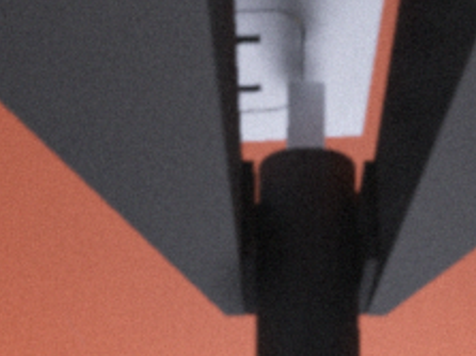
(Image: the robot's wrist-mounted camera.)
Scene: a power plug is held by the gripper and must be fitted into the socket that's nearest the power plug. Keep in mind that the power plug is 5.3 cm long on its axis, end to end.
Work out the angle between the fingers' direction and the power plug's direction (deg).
88

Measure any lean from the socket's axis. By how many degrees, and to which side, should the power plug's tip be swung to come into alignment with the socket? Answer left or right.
4 degrees, left

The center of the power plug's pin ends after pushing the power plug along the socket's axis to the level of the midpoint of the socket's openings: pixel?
x=302, y=84

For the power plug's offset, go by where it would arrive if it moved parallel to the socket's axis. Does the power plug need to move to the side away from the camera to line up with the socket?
No

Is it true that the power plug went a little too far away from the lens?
Yes

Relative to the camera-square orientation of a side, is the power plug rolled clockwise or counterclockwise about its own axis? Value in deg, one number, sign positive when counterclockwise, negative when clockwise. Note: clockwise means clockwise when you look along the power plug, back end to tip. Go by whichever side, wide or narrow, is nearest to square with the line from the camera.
-2

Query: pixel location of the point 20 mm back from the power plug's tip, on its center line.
x=305, y=208

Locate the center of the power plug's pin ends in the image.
x=304, y=106

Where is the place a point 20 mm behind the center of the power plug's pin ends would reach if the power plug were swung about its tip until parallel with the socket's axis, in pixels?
x=313, y=207

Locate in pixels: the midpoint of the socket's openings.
x=240, y=65

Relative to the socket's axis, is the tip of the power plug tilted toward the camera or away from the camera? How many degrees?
1° toward

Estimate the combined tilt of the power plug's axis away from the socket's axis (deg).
4
